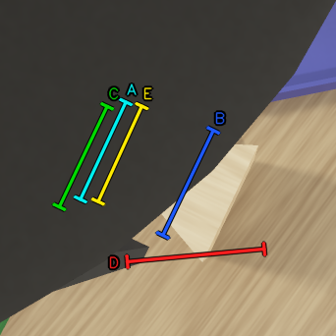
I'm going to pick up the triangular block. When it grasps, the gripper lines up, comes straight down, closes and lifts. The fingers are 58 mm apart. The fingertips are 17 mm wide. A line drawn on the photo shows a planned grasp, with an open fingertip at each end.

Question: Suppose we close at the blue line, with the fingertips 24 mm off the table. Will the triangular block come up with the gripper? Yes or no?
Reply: Yes
